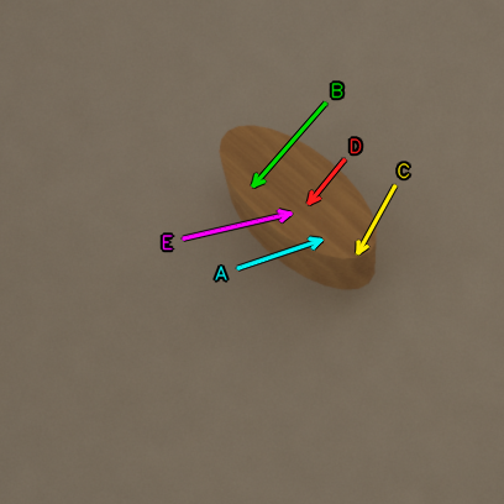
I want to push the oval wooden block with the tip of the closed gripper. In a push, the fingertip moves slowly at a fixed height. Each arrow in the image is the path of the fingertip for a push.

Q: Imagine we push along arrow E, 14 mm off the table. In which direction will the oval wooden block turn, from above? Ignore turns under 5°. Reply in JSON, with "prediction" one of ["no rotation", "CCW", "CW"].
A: {"prediction": "no rotation"}
